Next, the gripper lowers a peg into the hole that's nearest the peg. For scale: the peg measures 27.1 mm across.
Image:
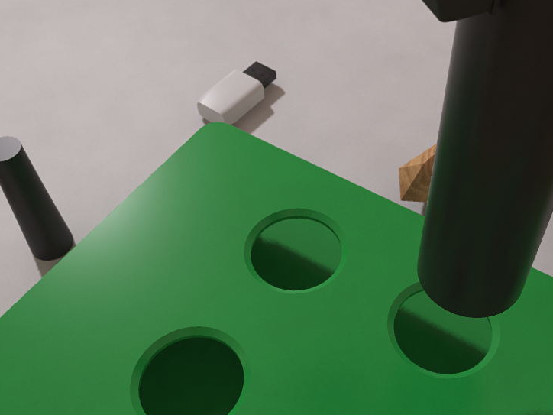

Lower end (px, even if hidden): (469, 275)
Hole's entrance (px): (443, 326)
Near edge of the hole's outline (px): (432, 369)
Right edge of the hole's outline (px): (492, 339)
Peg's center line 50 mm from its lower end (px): (506, 137)
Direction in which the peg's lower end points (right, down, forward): [-0.01, 0.63, 0.77]
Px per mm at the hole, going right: 3.5
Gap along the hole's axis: 32.4 mm
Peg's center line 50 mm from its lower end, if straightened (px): (506, 137)
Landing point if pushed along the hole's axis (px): (452, 336)

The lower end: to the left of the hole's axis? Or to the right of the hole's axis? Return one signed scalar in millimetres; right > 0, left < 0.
3.4

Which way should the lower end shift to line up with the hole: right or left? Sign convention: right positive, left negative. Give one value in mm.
-3.4

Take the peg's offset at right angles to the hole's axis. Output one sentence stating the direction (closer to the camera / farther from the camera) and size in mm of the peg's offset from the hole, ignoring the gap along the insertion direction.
The peg is 2.6 mm closer to the camera.

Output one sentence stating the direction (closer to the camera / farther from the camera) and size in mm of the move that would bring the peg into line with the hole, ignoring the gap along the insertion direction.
Move it 2.6 mm farther from the camera.
